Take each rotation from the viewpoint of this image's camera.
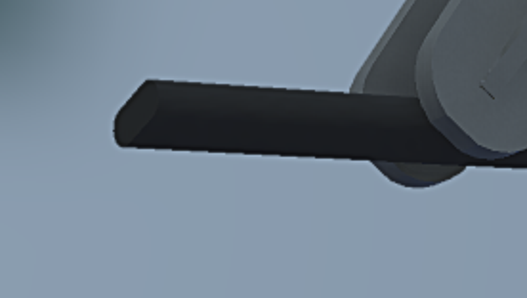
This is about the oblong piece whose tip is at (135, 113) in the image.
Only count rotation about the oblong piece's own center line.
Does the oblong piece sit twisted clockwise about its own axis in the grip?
no
